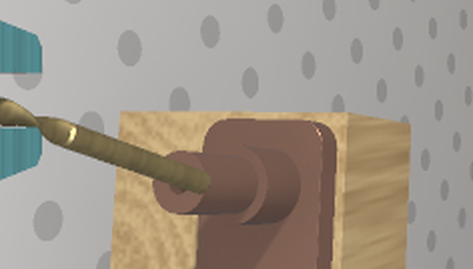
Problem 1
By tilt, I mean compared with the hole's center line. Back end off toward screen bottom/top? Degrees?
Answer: Toward screen top, 13°

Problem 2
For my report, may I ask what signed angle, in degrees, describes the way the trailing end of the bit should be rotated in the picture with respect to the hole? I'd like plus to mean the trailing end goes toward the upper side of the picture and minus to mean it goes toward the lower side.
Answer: -13°

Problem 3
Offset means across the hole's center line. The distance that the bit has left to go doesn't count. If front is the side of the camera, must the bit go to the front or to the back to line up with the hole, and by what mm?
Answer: To the back, 9 mm.

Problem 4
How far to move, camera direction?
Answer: 9 mm away from the camera.

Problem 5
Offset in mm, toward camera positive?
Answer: 9 mm

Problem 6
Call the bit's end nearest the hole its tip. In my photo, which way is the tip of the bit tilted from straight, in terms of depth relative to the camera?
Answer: Toward the camera

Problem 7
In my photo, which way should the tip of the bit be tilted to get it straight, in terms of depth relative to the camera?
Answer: Away from the camera

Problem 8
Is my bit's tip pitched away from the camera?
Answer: No.
